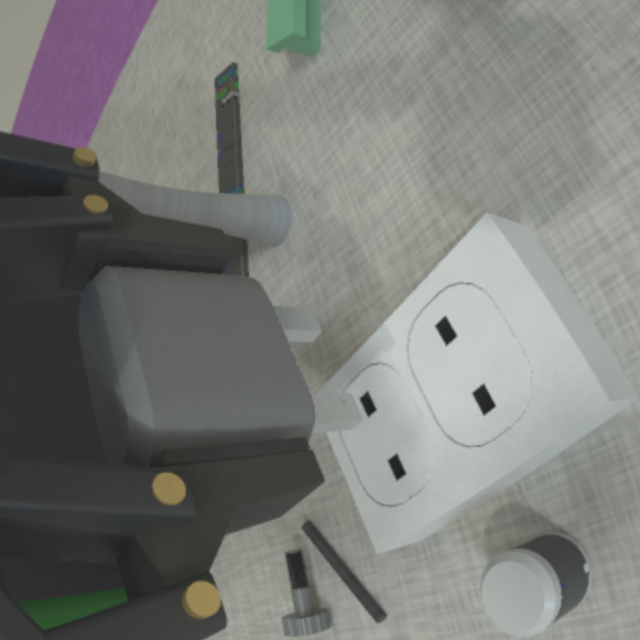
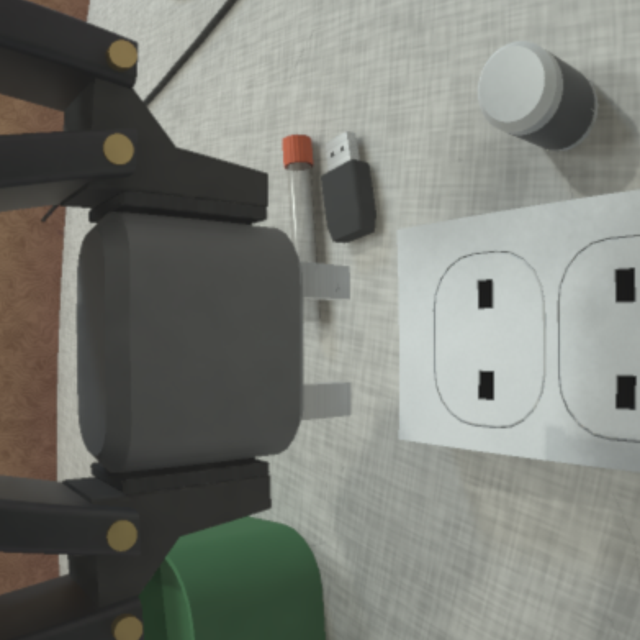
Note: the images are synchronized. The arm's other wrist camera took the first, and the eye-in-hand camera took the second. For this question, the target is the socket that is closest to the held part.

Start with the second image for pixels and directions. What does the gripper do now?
It's lined up and straight, so push it straight in.
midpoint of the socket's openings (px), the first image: (464, 364)
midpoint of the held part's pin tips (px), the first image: (333, 366)
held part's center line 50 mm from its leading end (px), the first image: (102, 369)
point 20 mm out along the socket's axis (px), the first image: (415, 364)
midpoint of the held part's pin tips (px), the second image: (345, 340)
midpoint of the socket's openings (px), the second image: (486, 339)
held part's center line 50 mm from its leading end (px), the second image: (92, 342)
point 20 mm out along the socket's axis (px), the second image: (433, 340)
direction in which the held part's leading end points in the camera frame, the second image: [0.83, -0.01, 0.56]
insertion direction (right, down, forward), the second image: [0.83, -0.01, 0.56]
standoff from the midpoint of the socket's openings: 46.1 mm
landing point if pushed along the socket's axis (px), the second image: (487, 339)
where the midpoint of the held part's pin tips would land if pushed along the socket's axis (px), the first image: (463, 365)
